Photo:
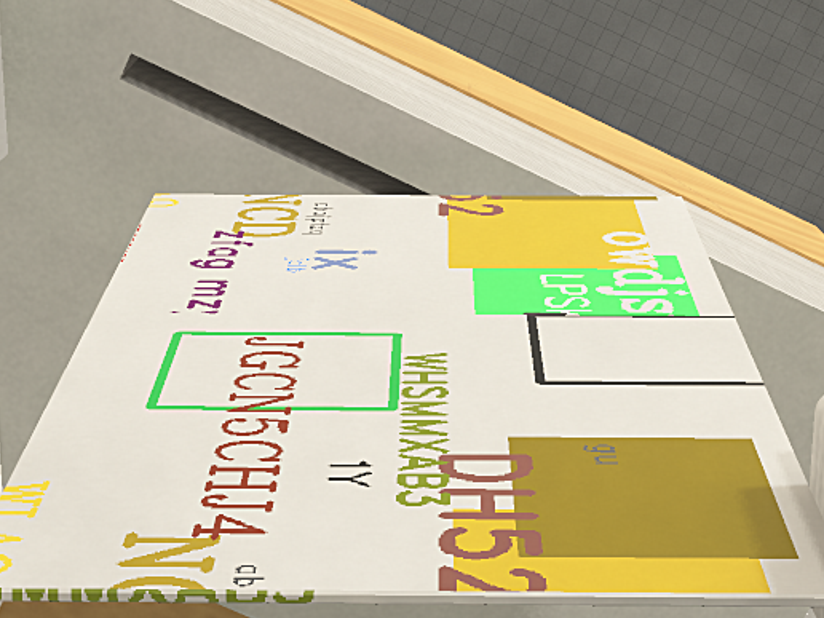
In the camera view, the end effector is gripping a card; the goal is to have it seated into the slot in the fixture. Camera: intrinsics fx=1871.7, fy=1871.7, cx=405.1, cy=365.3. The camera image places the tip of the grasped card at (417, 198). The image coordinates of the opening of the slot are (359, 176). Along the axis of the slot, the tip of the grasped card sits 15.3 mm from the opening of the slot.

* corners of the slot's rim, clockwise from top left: (130, 53), (591, 270), (578, 294), (119, 79)
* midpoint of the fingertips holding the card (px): (405, 495)
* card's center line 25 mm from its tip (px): (414, 276)
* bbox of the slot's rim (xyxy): [119, 53, 591, 294]
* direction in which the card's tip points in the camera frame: [0.02, -0.36, 0.93]
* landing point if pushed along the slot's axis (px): (415, 169)
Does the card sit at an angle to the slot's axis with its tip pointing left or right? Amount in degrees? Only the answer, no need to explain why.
1° right
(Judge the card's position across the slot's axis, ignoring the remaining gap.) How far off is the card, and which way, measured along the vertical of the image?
0.8 mm toward the top
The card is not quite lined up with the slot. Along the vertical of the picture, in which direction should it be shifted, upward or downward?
Downward
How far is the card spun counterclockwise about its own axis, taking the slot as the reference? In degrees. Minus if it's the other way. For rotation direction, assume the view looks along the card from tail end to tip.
26
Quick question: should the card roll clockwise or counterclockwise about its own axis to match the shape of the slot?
clockwise
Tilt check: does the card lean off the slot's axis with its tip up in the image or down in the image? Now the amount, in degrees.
4° up
